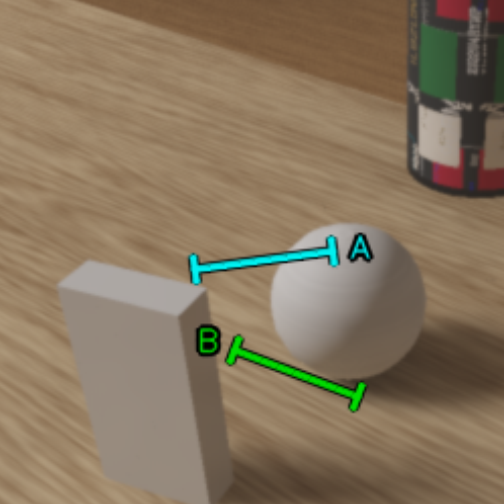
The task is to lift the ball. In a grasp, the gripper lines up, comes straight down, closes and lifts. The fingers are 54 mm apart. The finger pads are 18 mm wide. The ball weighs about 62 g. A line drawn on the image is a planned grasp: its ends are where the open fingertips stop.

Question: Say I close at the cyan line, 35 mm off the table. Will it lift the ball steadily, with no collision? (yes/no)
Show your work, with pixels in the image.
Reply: Open fingertips: (194, 269) and (332, 251)
Way in: a finger hits the ball at (336, 227).
Answer: no
